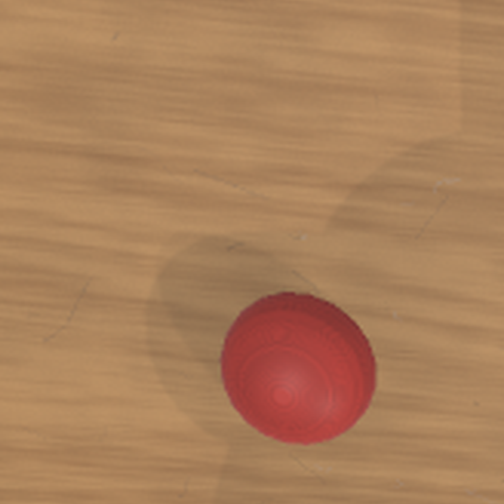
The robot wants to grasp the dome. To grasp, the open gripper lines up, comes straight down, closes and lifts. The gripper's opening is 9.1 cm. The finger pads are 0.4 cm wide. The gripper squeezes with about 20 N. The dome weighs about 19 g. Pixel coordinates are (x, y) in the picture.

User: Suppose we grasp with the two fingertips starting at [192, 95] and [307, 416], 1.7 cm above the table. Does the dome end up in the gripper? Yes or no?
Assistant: No
